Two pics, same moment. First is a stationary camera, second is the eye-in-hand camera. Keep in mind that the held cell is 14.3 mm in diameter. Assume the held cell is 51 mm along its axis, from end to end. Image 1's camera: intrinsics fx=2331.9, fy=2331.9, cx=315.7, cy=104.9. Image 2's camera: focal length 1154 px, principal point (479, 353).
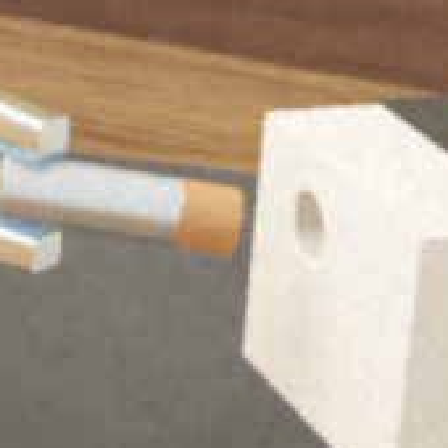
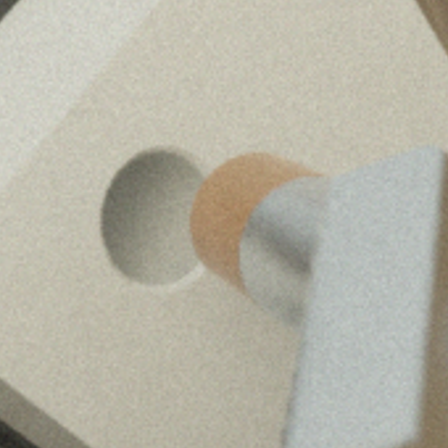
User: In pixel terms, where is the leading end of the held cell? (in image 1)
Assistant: (234, 222)
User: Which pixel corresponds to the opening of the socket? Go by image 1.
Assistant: (307, 227)
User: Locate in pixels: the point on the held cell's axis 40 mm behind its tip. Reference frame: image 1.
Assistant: (45, 191)
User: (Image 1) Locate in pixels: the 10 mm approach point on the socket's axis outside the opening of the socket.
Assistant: (264, 231)
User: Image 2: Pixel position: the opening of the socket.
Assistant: (164, 220)
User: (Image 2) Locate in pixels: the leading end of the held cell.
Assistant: (255, 220)
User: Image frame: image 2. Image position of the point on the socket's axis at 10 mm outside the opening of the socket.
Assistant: (220, 232)
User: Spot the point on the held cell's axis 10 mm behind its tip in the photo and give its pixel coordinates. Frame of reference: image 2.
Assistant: (297, 243)
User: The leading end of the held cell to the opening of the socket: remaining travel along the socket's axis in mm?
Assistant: 17.6 mm
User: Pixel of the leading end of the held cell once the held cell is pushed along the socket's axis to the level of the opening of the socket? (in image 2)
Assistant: (152, 200)
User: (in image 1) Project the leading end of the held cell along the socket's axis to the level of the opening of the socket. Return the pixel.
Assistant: (309, 216)
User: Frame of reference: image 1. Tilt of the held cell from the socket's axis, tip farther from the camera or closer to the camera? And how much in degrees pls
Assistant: Closer, 11°
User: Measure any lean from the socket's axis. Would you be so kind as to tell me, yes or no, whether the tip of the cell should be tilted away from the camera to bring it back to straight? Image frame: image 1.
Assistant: Yes
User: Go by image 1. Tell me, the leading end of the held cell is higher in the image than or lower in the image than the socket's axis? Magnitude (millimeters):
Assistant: Higher, 2.3 mm
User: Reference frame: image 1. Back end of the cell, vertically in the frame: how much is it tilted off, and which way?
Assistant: 14°, up
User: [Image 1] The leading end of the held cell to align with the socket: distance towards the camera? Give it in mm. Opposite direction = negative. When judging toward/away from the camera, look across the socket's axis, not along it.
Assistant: -1.7
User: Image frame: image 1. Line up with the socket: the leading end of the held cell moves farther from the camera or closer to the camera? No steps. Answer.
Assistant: Farther
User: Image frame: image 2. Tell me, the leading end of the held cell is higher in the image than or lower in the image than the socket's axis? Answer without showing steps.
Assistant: Higher
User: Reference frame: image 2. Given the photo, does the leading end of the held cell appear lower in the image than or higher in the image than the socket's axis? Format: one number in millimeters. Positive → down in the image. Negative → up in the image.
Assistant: -1.9
